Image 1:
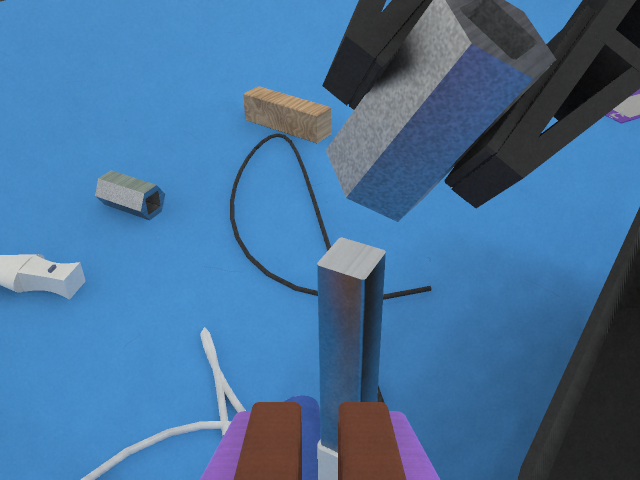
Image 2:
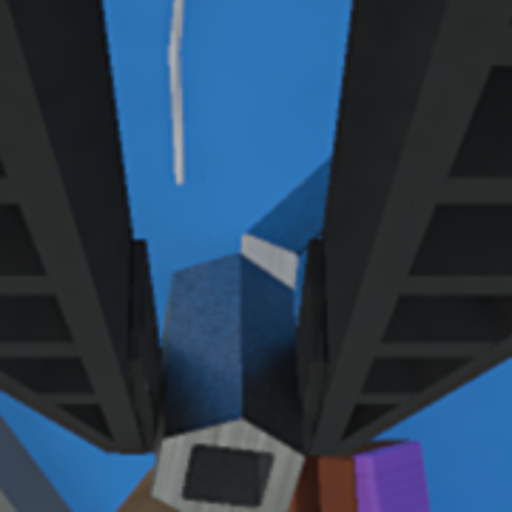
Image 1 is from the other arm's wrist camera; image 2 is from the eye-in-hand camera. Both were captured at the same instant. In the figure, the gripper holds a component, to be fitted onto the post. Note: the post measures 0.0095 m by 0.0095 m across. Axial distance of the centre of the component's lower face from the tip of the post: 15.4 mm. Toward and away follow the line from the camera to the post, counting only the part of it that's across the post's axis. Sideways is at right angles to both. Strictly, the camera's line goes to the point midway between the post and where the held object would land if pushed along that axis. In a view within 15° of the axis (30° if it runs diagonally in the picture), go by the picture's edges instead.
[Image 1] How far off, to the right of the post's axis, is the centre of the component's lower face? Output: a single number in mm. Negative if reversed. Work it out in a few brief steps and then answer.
Leading end at (375, 175), post at (351, 257)
Gap along the axis ≈ 15.4 mm
Pushed straight on, it lands at (372, 249)
Its miss has a component of 19.9 px to the right
Scale that way ≈ 5.57 px/mm
Offset = 19.9 / 5.57 = 3.6 mm
Answer: +3.6
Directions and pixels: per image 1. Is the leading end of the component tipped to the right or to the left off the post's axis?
Left
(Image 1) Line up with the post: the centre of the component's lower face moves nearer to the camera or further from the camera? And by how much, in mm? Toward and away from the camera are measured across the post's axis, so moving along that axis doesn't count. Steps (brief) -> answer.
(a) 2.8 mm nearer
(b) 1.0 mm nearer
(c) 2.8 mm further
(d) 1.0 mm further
Image 1: leading end at (375, 175), post at (351, 257)
Image 2: leading end at (227, 306), post at (267, 269)
Let g be the gap along the axis, d the offset away from image 1's camera, and s the offset to the right in image 1
s ≈ 3.6 mm
In image 1 it looks 13.8 mm out along the axis: 0.79 g + 0.61 d - 0.01 s = 13.8
In image 2 it looks 7.5 mm out along the axis: 0.7 g - 0.41 d - 0.59 s = 7.5
Solving: g = 15.4 mm, d = 2.8 mm
Answer: a
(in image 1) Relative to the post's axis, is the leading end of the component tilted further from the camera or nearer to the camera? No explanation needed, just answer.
Further
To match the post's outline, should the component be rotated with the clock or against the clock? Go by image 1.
against
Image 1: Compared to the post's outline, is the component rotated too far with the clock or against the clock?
with
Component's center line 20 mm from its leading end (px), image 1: (445, 91)
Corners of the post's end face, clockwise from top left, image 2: (242, 232), (298, 255), (291, 306), (238, 283)
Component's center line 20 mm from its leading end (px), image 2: (227, 405)
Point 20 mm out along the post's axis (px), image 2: (194, 339)
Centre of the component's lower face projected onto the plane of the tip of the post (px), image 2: (282, 253)
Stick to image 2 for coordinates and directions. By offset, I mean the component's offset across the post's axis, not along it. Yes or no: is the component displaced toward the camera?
Yes
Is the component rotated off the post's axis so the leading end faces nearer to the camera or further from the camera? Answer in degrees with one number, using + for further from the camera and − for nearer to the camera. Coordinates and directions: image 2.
+18
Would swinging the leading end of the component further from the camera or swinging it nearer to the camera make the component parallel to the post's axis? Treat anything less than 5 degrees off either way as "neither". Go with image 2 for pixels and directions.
Nearer
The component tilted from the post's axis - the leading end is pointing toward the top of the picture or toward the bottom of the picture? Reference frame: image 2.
Up
